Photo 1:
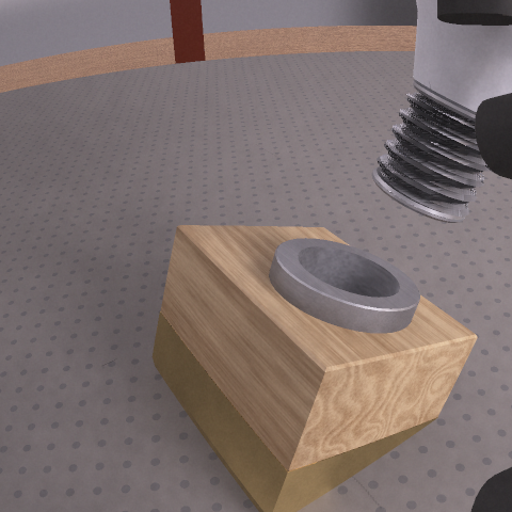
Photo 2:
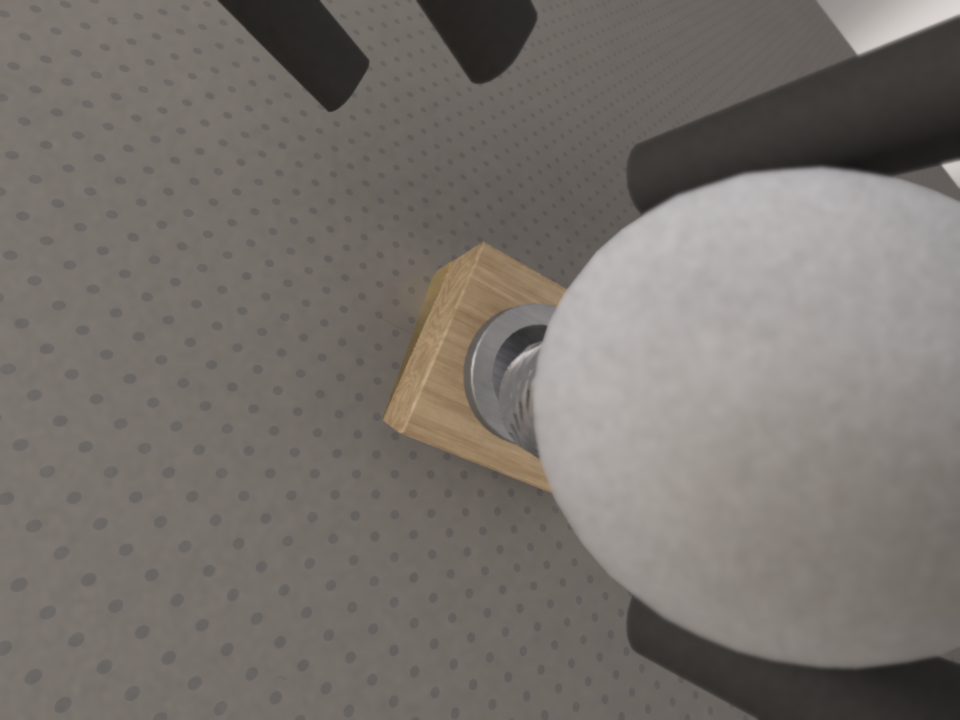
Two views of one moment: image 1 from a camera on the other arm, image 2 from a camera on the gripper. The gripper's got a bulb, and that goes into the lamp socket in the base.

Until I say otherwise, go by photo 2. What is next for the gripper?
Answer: Tilt the bulb's rear end 3° down in the image and 7° away from the camera, pivoting on its leading end. Shift the bulb 5.4 mm up in the image and 8.3 mm away from the camera. Then guide it straight in.
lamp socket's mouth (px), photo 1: [349, 270]
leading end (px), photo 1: [417, 196]
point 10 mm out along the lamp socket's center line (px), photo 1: [362, 234]
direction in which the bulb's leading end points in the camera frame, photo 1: [-0.36, 0.79, 0.49]
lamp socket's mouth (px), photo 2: [539, 375]
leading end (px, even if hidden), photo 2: [553, 399]
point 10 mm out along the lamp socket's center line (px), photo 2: [558, 376]
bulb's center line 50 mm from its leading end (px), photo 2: [722, 404]
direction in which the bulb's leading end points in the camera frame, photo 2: [-0.23, 0.07, 0.97]
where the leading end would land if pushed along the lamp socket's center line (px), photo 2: [509, 393]
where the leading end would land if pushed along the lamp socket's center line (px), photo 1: [386, 280]
